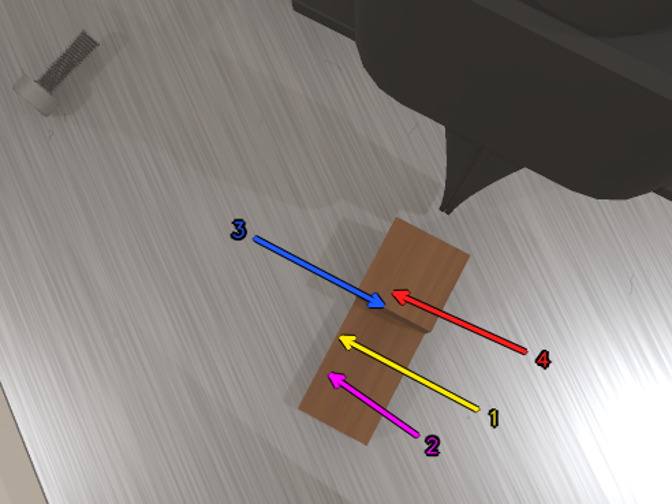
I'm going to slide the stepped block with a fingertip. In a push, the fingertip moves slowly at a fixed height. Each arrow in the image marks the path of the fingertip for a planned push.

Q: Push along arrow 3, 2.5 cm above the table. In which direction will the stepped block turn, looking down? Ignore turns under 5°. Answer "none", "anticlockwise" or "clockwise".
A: none
